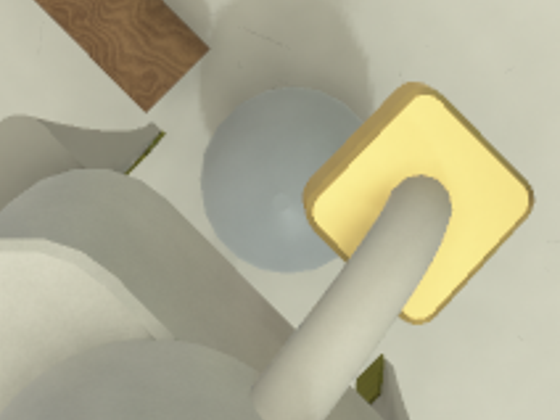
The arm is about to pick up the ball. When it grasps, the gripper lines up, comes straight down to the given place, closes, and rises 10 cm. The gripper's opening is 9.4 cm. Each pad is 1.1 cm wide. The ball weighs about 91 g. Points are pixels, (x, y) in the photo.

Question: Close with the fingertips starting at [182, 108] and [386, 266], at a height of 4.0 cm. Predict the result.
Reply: It's held firmly, and lifts cleanly.
